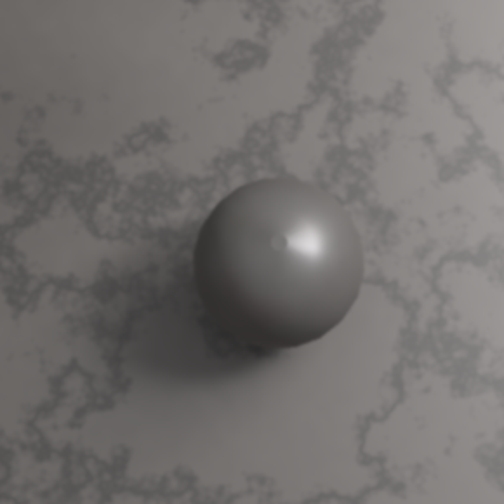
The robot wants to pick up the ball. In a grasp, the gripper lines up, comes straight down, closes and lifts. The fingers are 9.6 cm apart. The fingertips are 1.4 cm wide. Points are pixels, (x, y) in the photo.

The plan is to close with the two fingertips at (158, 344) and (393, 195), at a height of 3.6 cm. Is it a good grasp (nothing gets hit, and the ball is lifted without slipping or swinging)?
Yes
